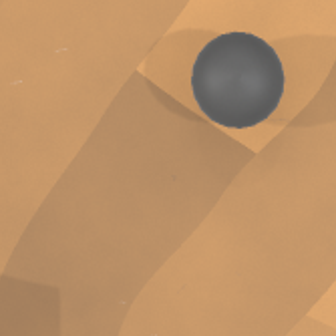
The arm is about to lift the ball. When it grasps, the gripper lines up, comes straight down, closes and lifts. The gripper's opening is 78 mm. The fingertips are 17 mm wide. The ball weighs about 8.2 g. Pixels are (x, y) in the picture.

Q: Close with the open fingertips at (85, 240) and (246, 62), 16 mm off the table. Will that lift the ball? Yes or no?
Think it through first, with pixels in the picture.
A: Way in: a finger hits the ball at (252, 62).
Answer: No
